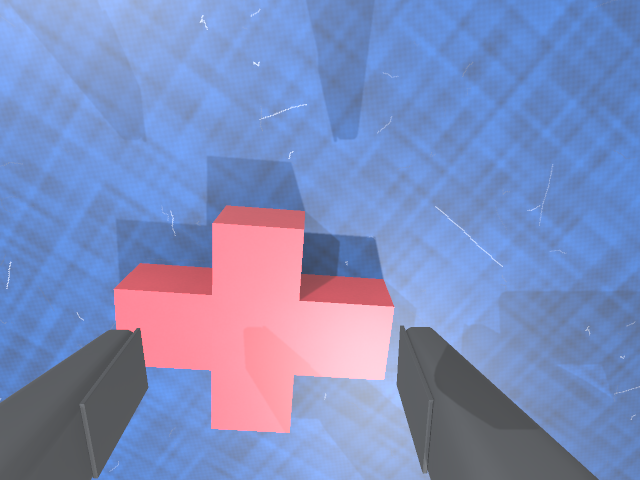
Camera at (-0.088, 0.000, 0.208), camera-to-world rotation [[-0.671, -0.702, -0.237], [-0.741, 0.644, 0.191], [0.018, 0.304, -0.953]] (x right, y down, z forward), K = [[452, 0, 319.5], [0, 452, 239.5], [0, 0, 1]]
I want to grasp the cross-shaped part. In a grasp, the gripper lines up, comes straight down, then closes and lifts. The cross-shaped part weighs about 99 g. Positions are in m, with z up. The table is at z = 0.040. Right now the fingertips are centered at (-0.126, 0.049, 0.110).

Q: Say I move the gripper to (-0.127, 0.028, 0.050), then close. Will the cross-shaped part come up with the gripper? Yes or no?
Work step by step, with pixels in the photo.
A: Open fingertips: (242, 234) and (412, 233)
Their height above the table: 0.010 m
Way in: a finger hits the cross-shaped part at (236, 269).
Answer: No
